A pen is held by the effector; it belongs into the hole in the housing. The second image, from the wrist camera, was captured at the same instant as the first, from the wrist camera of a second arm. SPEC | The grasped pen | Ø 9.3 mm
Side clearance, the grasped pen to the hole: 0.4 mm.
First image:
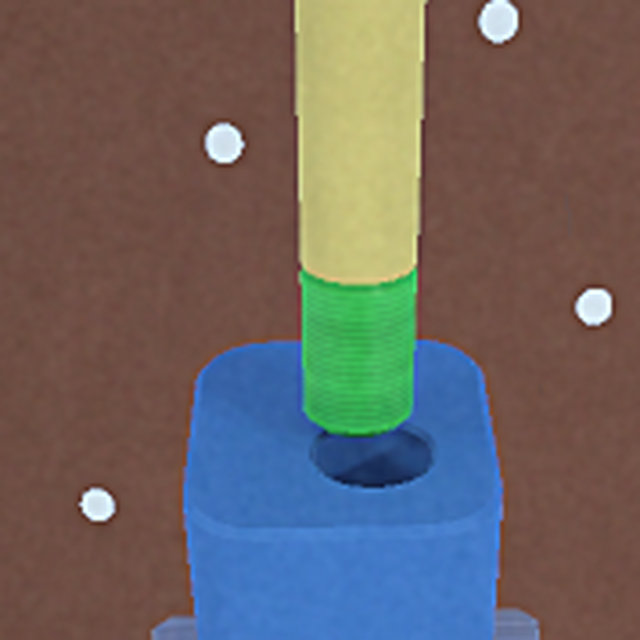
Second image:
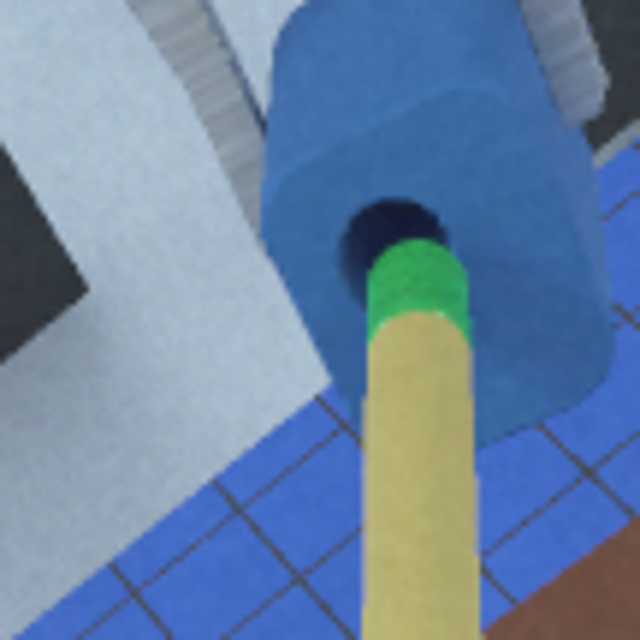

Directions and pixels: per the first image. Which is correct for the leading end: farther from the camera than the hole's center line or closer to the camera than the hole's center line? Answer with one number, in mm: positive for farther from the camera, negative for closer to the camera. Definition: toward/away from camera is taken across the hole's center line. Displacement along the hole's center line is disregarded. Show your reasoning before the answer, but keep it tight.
The first image: leading end at (358, 416), hole at (373, 451)
The second image: leading end at (417, 286), hole at (395, 258)
Let g be the gap along the axis, d the offset away from the first image's camera, and s the offset to the right in the first image
s ≈ -1.3 mm
In the first image it looks 3.0 mm out along the axis: 0.85 g + 0.53 d = 3.0
In the second image it looks 2.2 mm out along the axis: 0.4 g + 0.84 d + 0.37 s = 2.2
Solving: g = 2.2 mm, d = 2.1 mm
Answer: 2.1
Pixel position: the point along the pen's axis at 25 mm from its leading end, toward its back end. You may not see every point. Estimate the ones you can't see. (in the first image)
(359, 117)
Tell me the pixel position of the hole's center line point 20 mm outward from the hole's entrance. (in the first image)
(372, 225)
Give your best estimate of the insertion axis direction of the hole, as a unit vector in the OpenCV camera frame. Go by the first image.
[0.01, 0.75, 0.66]
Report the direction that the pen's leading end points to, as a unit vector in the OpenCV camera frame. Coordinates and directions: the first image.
[0.00, 0.77, 0.64]
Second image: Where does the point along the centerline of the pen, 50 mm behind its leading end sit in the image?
(421, 598)
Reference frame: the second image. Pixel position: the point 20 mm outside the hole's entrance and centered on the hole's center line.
(395, 362)
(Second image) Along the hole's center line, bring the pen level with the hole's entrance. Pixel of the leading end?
(417, 276)
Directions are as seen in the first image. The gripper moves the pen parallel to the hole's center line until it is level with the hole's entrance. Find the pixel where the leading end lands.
(358, 437)
